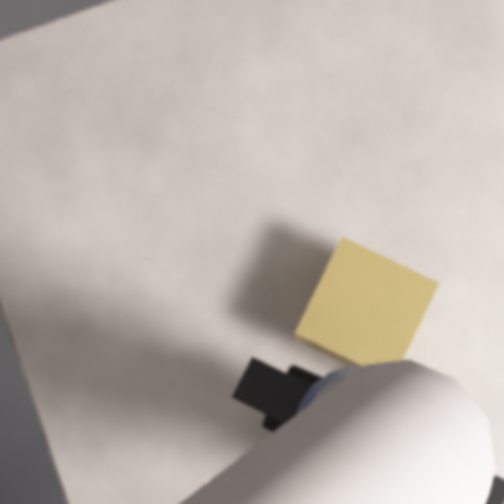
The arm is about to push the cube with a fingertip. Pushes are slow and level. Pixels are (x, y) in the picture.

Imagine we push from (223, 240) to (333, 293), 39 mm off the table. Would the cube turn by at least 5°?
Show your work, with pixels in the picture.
In the picture, it goes mostly right.
The center of mass is at (364, 312).
The push's line passes through the center of mass.
Pushing right, through the center of mass, slides it with almost no turn.
Answer: No
